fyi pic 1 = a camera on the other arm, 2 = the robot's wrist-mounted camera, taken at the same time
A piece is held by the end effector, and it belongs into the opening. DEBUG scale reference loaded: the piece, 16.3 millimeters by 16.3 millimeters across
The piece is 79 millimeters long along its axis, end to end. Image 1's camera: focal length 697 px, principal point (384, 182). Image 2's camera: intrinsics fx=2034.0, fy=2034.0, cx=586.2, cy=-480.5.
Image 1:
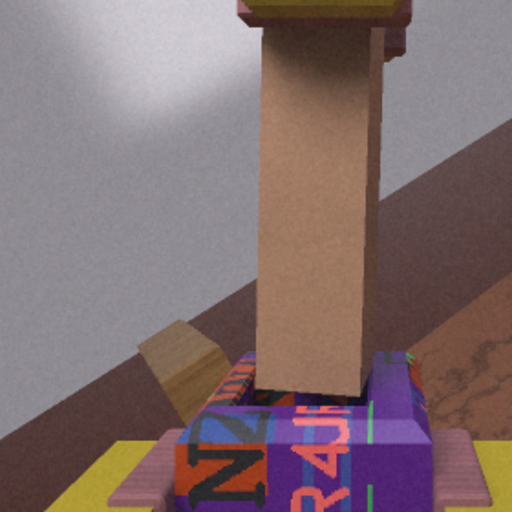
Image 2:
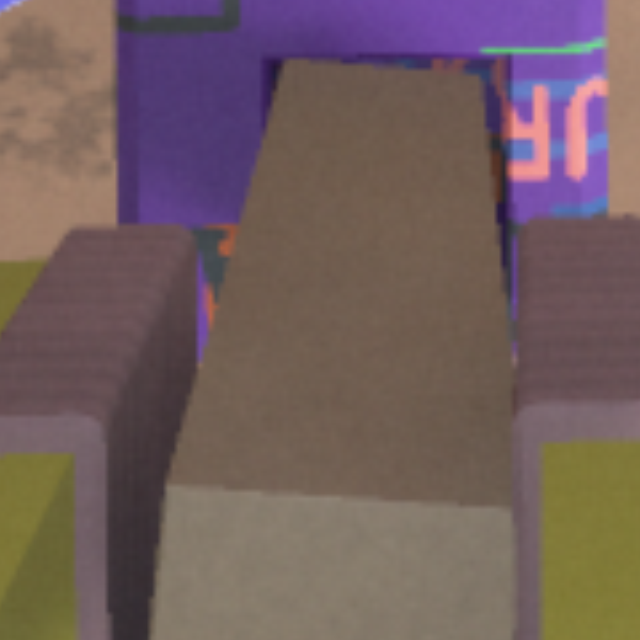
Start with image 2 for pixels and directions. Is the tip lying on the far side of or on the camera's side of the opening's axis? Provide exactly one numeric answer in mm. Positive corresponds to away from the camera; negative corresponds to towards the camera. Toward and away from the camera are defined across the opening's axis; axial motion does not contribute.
-1

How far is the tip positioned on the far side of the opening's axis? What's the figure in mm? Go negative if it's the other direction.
-1

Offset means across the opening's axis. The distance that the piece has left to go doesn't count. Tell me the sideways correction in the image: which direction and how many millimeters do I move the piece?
Right, 1 mm

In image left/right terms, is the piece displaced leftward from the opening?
Yes

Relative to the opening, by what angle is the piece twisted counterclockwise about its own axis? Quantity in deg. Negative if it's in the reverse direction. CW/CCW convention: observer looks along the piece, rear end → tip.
-7

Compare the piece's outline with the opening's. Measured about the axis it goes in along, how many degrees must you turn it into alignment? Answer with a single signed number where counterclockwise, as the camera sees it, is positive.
+7 degrees

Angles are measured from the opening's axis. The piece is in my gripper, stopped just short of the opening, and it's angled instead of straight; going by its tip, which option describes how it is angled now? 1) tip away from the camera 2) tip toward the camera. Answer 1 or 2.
1

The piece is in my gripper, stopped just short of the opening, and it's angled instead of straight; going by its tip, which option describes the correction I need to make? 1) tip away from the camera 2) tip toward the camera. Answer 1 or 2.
2

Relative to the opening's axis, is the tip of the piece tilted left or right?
Left

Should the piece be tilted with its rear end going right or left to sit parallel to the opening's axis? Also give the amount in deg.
Left, 3°

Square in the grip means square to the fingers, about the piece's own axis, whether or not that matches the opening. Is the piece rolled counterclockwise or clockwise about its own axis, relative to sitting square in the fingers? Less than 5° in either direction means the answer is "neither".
Clockwise
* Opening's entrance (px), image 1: (307, 384)
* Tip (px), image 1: (318, 375)
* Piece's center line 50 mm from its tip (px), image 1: (326, 68)
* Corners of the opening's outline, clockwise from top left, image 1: (257, 367), (369, 367), (366, 404), (233, 404)
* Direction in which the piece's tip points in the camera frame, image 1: [-0.03, 1.00, 0.07]
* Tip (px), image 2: (373, 163)
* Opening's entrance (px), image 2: (387, 178)
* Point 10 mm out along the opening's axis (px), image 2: (378, 221)
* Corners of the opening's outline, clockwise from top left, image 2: (268, 63), (503, 59), (507, 293), (271, 298)
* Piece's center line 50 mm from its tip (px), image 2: (352, 411)
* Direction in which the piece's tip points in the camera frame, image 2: [-0.08, 0.02, 1.00]
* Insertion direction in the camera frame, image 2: [-0.02, -0.01, 1.00]
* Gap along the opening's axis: 1 mm
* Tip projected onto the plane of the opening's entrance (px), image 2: (374, 159)
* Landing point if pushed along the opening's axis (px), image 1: (318, 382)

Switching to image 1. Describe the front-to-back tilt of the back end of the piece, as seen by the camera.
Leaning toward the camera
